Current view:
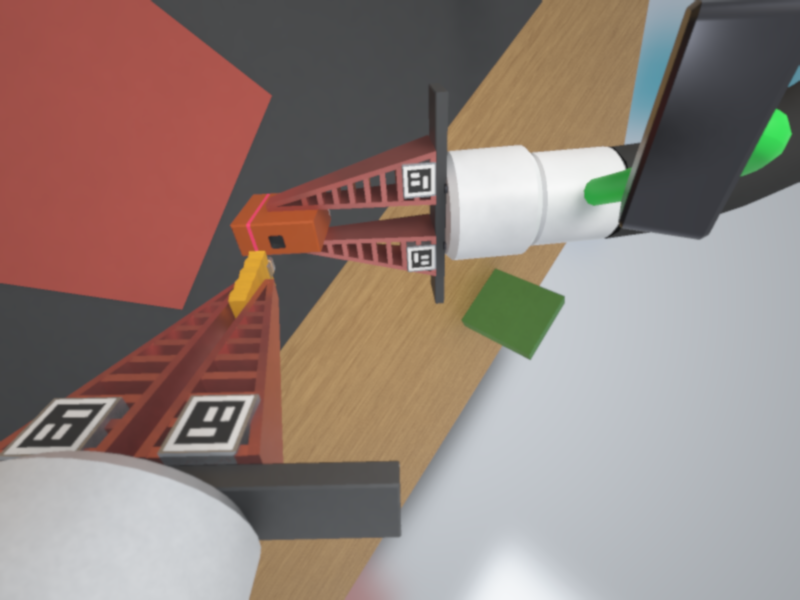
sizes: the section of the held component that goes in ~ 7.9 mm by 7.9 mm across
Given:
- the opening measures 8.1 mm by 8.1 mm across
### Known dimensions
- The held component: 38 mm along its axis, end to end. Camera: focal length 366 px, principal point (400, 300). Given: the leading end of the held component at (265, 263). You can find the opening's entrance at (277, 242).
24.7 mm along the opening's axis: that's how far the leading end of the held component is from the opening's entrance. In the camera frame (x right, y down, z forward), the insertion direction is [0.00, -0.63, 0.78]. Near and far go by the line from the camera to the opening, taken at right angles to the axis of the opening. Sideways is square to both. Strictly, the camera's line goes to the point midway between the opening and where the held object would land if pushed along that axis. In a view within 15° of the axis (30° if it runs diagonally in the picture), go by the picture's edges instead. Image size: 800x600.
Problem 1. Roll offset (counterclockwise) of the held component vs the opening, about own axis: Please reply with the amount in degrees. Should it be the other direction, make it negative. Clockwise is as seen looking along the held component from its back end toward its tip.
-3
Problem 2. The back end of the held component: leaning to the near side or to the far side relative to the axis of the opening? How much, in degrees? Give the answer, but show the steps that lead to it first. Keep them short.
If it were straight, the held component would be seen about 38° from end-on
It's seen about 38° from end-on
Its back end leans 38 - 38 = 0°
Answer: 0 degrees
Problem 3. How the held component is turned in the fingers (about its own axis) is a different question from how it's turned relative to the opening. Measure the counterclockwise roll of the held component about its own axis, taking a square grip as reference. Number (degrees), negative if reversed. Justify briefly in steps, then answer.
Across its tip, its midline runs from (257, 263) to (273, 262)
Square in the fingers, that would run from (257, 263) to (273, 262)
So it's rolled about 0°
Answer: 0
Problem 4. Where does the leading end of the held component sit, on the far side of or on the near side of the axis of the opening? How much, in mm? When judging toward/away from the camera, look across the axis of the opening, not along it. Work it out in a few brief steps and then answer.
Tip at (265, 263), opening at (277, 242)
Gap along the axis ≈ 24.7 mm
Pushed straight in, it lands at (278, 237)
Its miss has a component of 5.4 px to the near side
Scale that way ≈ 1.57 px/mm
Offset = 5.4 / 1.57 = 3.4 mm
Answer: 3.4 mm to the near side
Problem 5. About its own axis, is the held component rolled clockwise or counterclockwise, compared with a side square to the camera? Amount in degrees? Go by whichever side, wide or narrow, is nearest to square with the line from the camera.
30 degrees counterclockwise
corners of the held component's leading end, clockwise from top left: (254, 256), (271, 255), (275, 269), (259, 270)
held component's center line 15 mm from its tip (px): (257, 282)
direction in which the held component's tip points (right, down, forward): [-0.05, -0.66, 0.75]
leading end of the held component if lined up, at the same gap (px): (263, 268)
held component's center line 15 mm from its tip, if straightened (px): (255, 282)
